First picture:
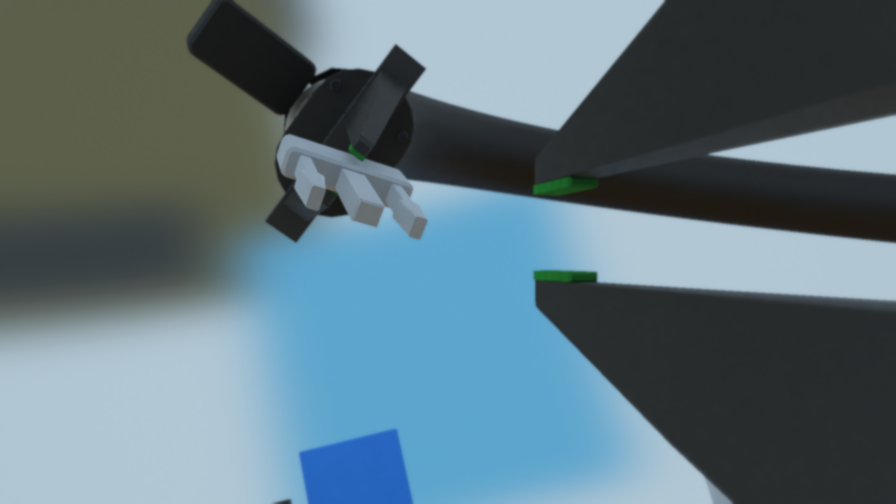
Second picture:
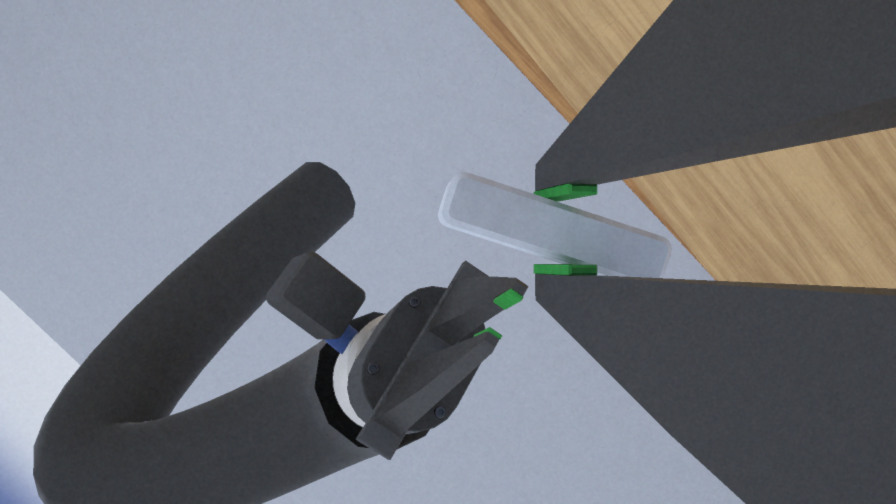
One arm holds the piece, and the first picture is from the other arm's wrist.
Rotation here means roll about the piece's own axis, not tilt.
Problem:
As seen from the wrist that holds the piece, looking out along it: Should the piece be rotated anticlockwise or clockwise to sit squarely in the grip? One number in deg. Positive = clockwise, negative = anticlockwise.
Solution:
-18

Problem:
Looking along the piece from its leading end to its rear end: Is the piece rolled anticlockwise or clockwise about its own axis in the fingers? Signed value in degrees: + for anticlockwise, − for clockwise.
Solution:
18
